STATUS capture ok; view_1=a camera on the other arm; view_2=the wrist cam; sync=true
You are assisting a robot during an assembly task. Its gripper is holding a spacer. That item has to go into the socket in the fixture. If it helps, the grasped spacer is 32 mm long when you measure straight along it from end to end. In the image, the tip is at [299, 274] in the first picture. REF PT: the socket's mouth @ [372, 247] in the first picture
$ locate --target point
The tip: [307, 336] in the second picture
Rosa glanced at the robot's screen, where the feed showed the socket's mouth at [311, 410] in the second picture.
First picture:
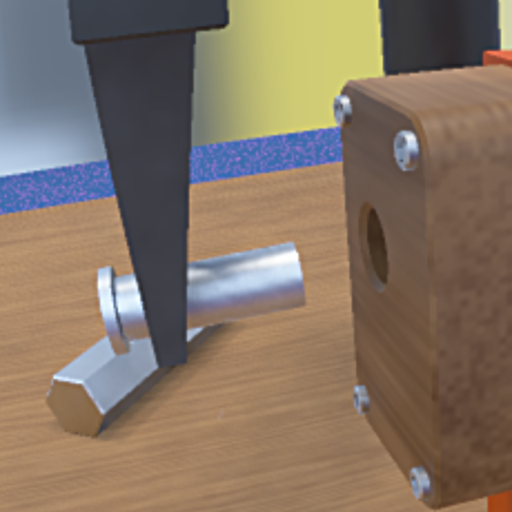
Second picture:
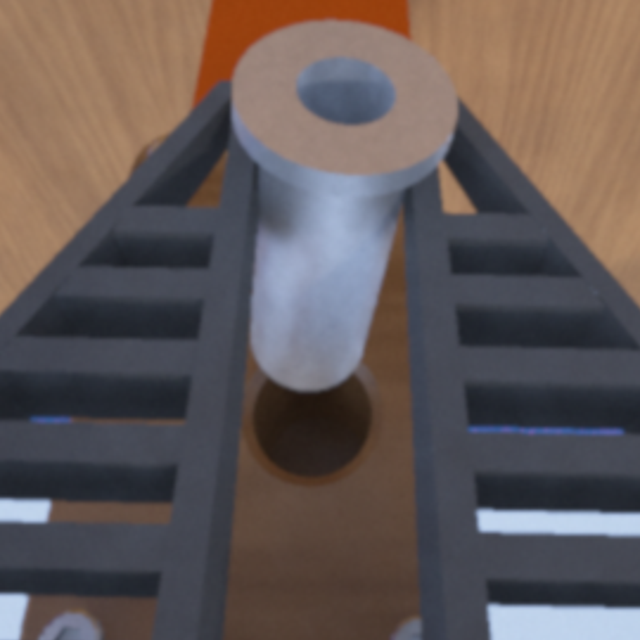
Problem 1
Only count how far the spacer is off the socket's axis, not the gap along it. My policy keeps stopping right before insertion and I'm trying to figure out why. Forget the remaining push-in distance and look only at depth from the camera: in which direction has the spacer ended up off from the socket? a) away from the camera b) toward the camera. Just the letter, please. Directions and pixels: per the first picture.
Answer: a

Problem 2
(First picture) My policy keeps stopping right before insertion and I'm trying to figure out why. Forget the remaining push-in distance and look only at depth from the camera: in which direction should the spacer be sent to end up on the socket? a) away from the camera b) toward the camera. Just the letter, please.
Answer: b

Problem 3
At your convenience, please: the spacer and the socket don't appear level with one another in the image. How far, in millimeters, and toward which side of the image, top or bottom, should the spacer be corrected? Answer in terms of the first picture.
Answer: Toward the top, 2 mm

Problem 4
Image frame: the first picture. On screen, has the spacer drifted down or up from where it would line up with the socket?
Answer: Down

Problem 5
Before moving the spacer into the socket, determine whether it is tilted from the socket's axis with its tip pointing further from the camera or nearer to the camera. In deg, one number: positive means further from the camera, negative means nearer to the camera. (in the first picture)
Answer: -8

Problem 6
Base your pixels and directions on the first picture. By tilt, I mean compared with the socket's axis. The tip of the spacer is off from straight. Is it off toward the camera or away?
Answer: toward

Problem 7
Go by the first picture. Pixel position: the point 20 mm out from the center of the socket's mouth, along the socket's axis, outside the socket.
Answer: [255, 266]

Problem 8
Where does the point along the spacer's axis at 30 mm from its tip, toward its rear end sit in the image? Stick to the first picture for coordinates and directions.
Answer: [120, 309]

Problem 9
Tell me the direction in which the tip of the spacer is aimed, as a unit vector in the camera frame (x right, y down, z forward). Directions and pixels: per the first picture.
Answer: [0.97, -0.19, 0.16]

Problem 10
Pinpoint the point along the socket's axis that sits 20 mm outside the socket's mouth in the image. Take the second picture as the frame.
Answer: [303, 330]

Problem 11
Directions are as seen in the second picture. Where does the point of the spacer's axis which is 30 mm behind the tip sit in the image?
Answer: [342, 113]

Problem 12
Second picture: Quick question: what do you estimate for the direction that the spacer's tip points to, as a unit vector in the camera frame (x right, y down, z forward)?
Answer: [-0.10, 0.69, 0.72]

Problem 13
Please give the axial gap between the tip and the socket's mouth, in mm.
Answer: 13 mm

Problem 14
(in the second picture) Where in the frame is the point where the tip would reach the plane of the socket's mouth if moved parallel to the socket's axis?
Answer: [312, 386]

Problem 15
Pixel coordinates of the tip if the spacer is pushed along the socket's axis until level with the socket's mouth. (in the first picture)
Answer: [373, 261]

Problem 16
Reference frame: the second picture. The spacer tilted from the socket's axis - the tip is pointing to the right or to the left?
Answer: left

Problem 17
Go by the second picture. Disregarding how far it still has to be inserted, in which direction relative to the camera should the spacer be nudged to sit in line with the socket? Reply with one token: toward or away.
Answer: toward

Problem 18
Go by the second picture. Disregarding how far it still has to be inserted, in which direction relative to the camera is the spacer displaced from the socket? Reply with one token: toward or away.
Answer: away
